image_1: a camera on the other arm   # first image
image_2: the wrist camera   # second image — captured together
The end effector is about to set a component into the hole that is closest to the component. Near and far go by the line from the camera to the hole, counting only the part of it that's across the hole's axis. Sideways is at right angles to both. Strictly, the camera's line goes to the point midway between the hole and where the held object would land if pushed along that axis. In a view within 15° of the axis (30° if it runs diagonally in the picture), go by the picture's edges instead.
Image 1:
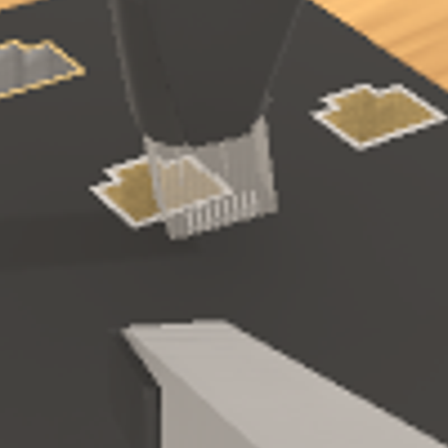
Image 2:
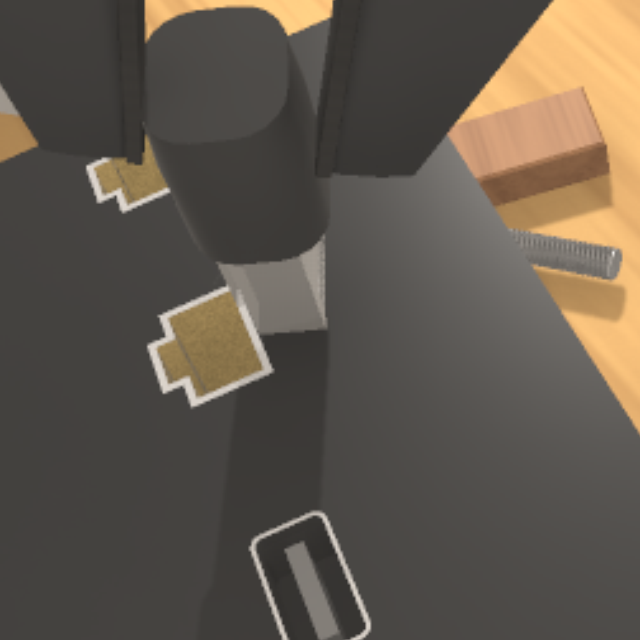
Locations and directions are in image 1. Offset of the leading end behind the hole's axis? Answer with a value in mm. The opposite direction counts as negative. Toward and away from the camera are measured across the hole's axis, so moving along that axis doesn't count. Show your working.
Image 1: leading end at (216, 206), hole at (162, 190)
Image 2: leading end at (292, 281), hole at (214, 343)
Let g be the gap along the axis, d the offset away from image 1's camera, and s the offset to the right in image 1
s ≈ 5.9 mm
In image 1 it looks -1.3 mm out along the axis: 0.82 g + 0.57 d - 0.01 s = -1.3
In image 2 it looks 9.7 mm across the axis (right is positive): -0.73 d + 0.68 s = 9.7
Solving: g = 3.9 mm, d = -7.8 mm
So: -7.8
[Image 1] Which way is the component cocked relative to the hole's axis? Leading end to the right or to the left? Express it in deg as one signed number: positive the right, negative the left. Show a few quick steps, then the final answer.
Leading end at (216, 206)
10 mm back along its center line: (204, 138)
If it were straight, that would be at (224, 129)
The difference has a component of 18.3 px to the left
At about 9.7 px/mm, that's 18.3 / 9.7 = 1.9 mm
Its upper end leans asin(1.9 / 10) = 11° that way, so its leading end points to the right
So: 11
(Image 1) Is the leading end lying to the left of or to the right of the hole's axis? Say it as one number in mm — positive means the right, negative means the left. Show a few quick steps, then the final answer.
Leading end at (216, 206), hole at (162, 190)
Gap along the axis ≈ 3.8 mm
Pushed straight in, it lands at (213, 235)
Its miss has a component of 54.2 px to the right
Scale that way ≈ 9.15 px/mm
Offset = 54.2 / 9.15 = 5.9 mm
So: 5.9
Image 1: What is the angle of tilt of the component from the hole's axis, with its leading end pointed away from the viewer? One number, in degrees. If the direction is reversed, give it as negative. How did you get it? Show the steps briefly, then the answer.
If it were straight, the component would be seen about 55° from end-on
It's seen about 46° from end-on
Its upper end leans 55 - 46 = 9° toward the viewer, so its leading end points away from the viewer
So: 9
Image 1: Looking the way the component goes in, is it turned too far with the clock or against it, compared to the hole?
With it
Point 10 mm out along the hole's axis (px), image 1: (169, 115)
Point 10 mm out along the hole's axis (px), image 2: (181, 277)
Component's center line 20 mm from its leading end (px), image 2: (249, 169)
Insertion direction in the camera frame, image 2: [0.25, 0.59, 0.77]
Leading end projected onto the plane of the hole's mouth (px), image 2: (303, 305)
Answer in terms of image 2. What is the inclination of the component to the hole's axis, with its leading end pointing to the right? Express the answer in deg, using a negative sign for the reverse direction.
0
